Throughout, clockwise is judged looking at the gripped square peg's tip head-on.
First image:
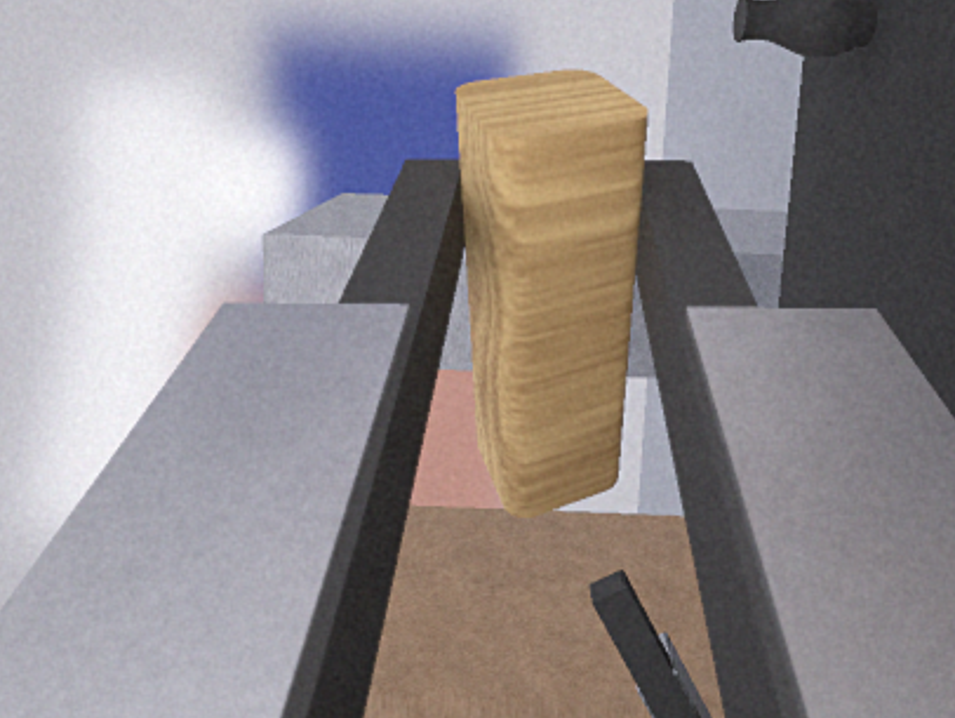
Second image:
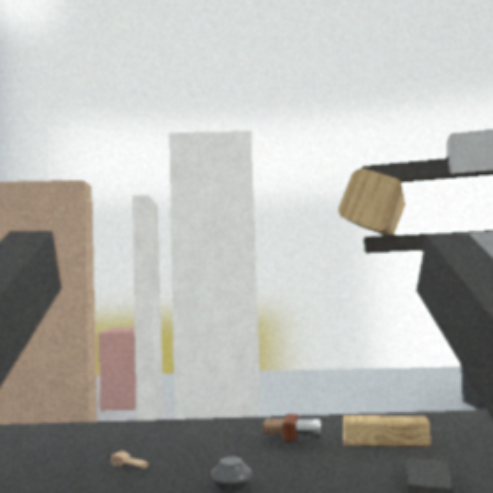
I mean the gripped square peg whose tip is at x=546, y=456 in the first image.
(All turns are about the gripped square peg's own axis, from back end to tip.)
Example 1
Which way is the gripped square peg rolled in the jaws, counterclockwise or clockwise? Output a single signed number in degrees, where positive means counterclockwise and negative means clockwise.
-23.1

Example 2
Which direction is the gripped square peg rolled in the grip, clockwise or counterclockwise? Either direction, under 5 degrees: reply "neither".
Clockwise
